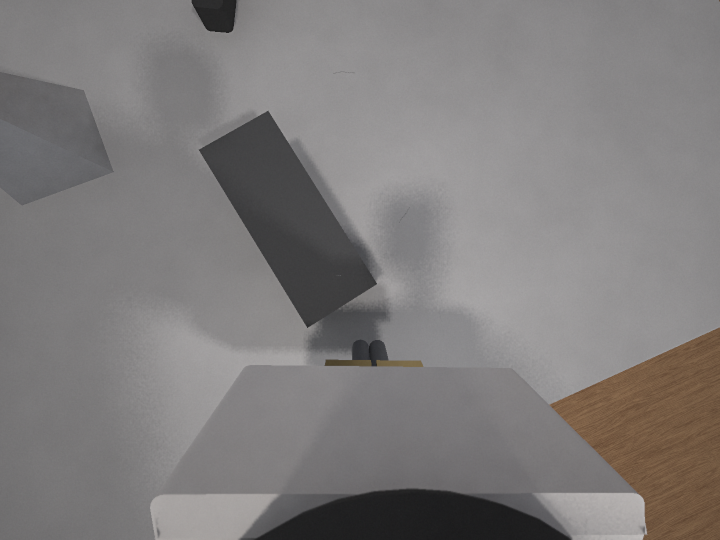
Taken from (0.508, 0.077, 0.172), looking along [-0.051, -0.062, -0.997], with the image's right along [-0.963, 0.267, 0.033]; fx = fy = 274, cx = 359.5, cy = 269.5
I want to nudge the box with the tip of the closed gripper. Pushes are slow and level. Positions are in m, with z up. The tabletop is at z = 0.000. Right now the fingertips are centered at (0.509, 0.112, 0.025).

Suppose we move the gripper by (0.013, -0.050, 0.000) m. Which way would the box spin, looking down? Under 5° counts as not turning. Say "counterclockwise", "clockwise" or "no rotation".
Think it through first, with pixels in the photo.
The push goes from (368, 354) to (320, 270).
In the photo, it goes mostly up.
The center of mass is at (296, 226).
The push's line passes through the center of mass.
Pushing up, through the center of mass, slides it with almost no turn.
Answer: no rotation

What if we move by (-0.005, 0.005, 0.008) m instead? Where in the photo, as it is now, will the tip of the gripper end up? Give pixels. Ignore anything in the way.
(382, 365)

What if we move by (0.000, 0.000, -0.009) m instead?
(367, 351)

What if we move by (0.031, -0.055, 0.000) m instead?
(285, 269)
